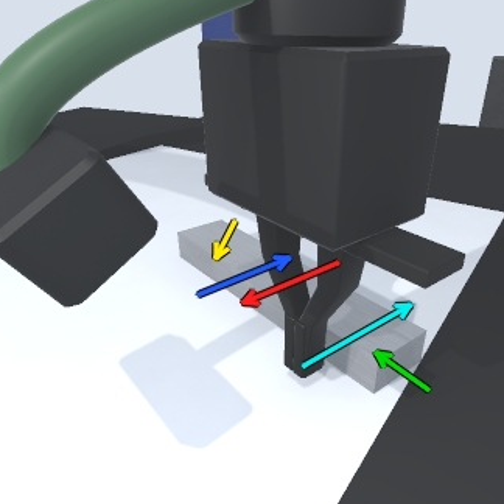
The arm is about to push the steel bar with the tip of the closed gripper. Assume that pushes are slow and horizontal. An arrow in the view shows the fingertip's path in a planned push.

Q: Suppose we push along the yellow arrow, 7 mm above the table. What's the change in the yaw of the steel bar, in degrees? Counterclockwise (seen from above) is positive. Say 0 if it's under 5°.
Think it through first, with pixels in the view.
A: The push goes from (234, 221) to (216, 257).
In the view, it goes mostly down.
The center of mass is at (279, 286).
The push's line passes left of the center of mass.
Pushing down, left of the center of mass, turns it counterclockwise.
Answer: 17
